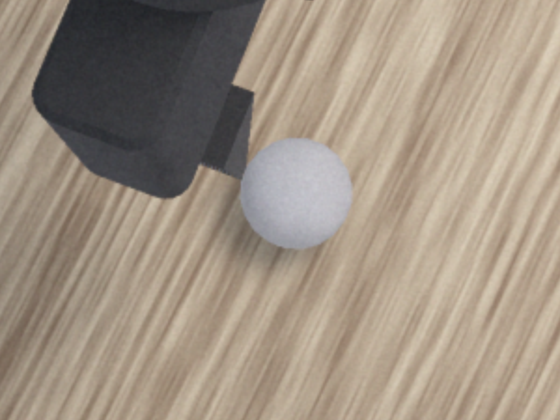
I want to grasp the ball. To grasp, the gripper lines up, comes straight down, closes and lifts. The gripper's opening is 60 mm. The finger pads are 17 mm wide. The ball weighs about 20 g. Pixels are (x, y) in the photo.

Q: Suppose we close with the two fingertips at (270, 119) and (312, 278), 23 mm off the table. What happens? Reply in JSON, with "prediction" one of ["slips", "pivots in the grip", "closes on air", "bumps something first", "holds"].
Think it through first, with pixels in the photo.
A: Way in: clear.
The fingers overlap it by 17 mm from their tips.
Width at the pads: 38 mm
Once gripped, the pads press on it about 10° from head-on.
Weight: about 20 g
Center of mass: (296, 193), 2 mm horizontally from the middle of where it's gripped
The pads can hold that.
Answer: {"prediction": "holds"}
